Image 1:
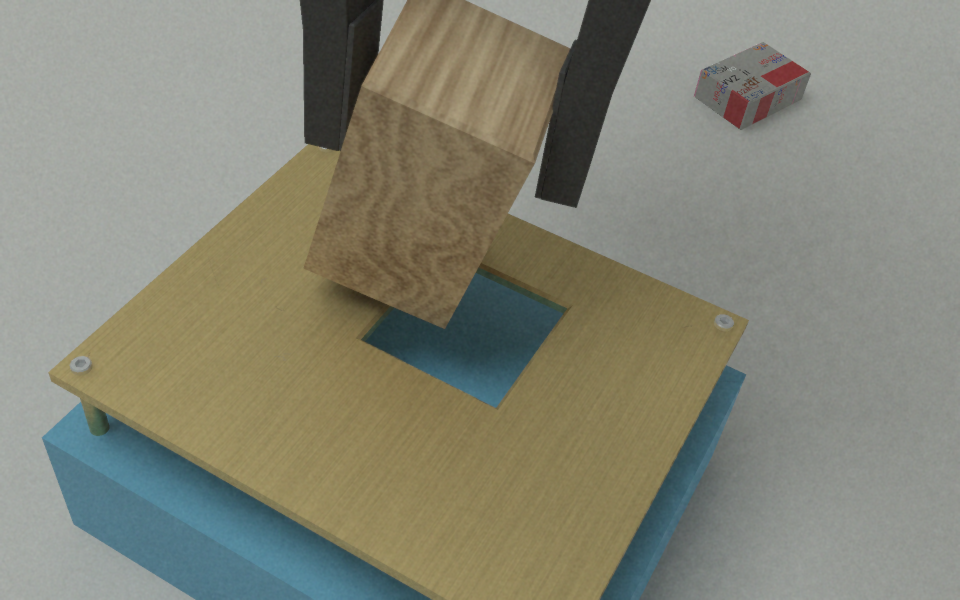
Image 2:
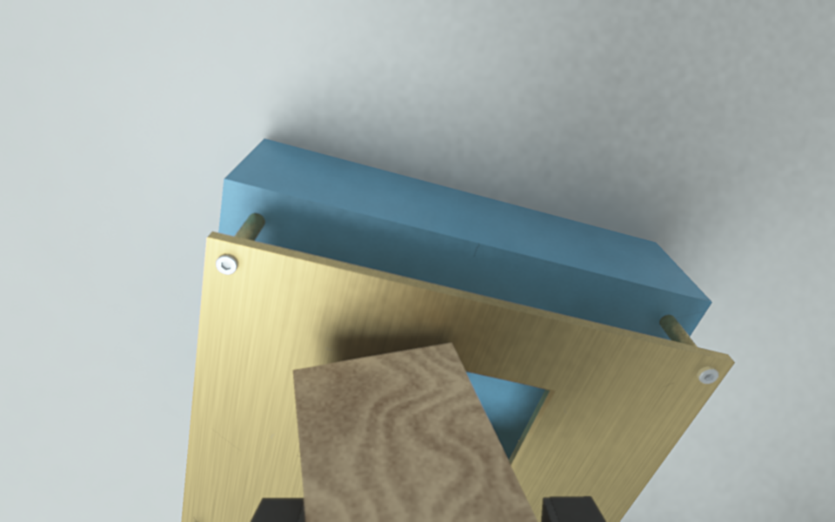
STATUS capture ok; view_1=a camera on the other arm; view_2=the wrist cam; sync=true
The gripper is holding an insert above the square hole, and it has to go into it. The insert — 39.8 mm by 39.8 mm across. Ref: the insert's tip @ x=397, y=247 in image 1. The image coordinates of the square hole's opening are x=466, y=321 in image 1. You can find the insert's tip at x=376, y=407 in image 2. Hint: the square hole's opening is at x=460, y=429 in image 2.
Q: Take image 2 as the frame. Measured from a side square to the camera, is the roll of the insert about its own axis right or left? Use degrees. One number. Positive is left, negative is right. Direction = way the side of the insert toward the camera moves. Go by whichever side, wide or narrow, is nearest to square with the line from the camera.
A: -8
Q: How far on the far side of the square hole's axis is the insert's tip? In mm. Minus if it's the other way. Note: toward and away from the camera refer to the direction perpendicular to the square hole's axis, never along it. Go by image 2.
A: -14.9
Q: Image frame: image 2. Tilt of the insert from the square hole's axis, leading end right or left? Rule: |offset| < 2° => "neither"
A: left
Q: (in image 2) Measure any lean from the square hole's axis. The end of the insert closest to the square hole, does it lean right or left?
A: It leans left.
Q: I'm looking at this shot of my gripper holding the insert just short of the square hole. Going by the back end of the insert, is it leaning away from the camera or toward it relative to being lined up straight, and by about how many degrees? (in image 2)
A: Away from the camera, 5°
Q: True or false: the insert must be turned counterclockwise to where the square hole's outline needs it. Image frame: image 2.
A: False
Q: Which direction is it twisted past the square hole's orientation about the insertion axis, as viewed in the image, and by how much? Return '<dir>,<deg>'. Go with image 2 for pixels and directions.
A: counterclockwise,15
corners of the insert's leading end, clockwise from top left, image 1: x=356, y=173, x=478, y=226, x=440, y=326, x=308, y=269
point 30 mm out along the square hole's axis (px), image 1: x=475, y=239
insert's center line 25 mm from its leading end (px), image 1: x=421, y=189
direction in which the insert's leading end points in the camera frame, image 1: [-0.31, 0.54, 0.78]
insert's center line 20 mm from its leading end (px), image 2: x=392, y=471
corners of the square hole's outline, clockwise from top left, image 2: x=412, y=362, x=551, y=392, x=502, y=486, x=378, y=462
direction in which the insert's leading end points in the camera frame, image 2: [-0.26, -0.53, 0.81]
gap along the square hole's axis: 6.4 mm
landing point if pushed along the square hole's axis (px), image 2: x=377, y=391
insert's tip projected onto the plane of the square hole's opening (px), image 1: x=396, y=263
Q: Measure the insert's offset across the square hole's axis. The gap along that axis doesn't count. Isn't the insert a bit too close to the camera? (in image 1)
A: No
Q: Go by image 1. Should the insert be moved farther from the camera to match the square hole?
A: No
